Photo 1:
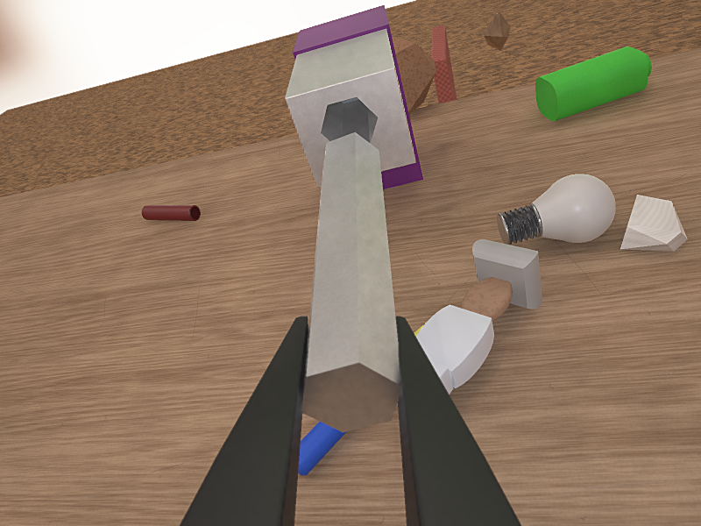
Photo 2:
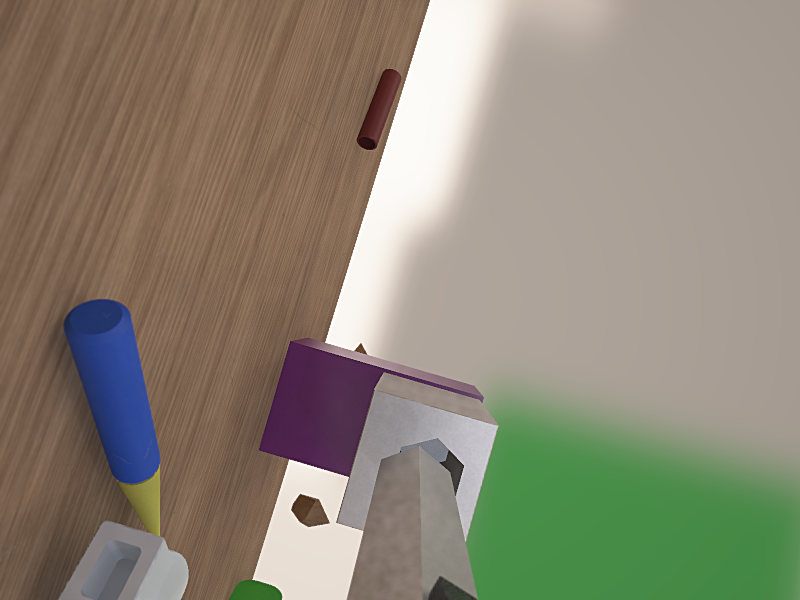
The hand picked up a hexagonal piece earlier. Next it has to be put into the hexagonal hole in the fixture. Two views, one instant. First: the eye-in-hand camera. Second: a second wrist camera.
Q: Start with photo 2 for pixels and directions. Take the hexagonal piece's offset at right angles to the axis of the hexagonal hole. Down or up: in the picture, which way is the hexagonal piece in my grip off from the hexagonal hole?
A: up

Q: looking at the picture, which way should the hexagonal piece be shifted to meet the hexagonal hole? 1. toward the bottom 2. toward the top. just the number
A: 1

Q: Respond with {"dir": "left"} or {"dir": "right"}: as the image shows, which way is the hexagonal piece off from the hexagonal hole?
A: {"dir": "left"}

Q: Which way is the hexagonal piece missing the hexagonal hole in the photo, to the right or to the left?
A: It's missing it to the left.

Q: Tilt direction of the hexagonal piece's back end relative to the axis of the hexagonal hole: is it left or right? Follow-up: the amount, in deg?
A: 0°

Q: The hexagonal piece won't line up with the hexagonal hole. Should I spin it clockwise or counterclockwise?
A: Spin it 6° clockwise.

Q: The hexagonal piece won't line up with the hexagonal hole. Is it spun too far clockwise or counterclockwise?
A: It's spun 6° too far counterclockwise.

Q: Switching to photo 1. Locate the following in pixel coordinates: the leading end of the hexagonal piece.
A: [350, 160]

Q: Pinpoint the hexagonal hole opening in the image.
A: [349, 125]

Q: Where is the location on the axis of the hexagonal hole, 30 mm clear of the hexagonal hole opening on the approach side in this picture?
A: [348, 158]

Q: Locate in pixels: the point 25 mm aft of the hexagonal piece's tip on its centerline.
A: [350, 193]

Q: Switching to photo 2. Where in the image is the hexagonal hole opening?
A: [427, 474]

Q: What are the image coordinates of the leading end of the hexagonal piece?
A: [412, 485]

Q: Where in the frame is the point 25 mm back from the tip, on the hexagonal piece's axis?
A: [411, 515]

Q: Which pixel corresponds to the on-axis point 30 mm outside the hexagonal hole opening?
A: [429, 504]

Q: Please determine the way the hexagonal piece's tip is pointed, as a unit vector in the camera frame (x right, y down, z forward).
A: [0.03, 0.03, 1.00]

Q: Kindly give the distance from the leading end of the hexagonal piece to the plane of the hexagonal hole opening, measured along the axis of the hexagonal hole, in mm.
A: 20.6

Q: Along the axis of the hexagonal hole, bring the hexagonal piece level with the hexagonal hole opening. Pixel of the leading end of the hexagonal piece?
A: [412, 467]

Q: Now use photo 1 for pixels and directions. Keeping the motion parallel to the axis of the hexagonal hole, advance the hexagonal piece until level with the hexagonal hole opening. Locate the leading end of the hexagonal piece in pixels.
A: [350, 137]
